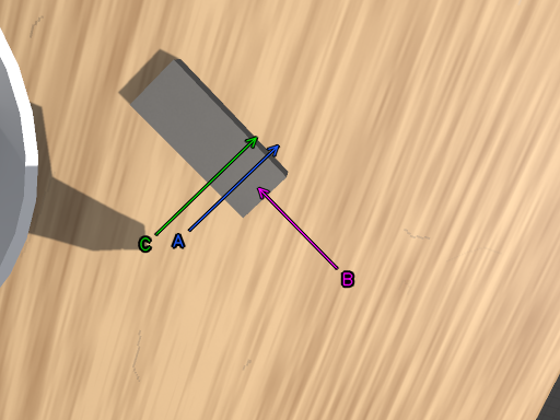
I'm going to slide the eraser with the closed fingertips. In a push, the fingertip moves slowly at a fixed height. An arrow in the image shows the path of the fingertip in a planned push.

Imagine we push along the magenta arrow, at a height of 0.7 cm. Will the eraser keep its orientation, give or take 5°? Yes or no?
Yes
